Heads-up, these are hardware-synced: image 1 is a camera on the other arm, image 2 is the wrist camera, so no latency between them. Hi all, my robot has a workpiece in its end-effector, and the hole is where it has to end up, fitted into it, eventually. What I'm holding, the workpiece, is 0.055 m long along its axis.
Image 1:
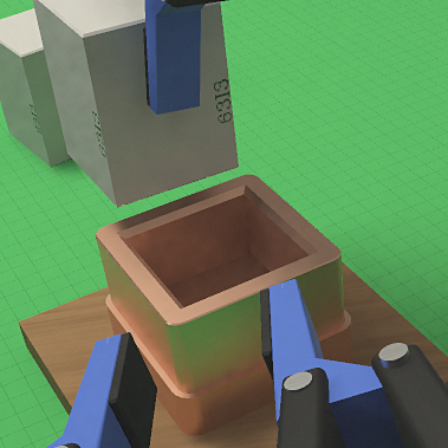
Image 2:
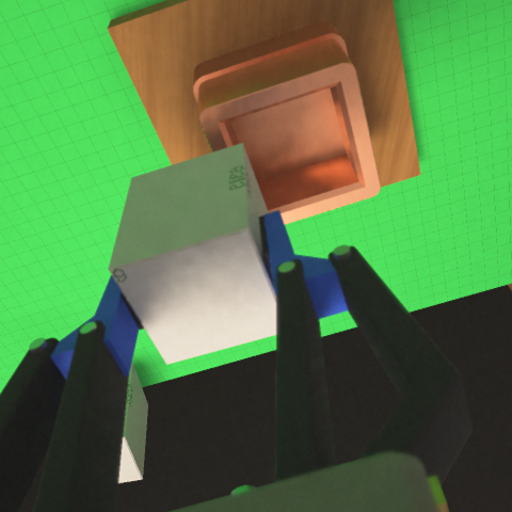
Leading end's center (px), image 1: (151, 161)
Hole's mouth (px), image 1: (215, 242)
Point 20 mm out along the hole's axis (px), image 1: (207, 187)
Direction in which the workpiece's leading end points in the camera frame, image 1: [0.04, 0.79, 0.62]
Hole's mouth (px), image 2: (295, 156)
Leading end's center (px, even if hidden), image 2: (207, 206)
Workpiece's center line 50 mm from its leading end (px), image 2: (204, 292)
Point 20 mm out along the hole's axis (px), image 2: (303, 182)
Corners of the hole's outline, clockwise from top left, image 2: (224, 125), (336, 88), (360, 184), (259, 216)
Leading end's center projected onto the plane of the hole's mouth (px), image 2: (207, 190)
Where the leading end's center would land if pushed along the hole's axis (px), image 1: (157, 192)
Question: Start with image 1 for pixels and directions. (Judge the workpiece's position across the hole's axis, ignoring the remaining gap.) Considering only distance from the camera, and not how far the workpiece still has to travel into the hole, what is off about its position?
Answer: It is too far from the camera
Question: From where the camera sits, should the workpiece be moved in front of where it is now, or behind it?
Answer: in front
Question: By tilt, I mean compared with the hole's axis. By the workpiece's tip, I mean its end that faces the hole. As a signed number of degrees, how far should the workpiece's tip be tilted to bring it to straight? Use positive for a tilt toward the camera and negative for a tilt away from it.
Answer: -2°
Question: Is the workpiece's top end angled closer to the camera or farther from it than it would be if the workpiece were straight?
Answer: It's angled farther from the camera.
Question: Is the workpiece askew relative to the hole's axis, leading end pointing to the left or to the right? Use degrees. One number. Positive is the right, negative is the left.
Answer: -1
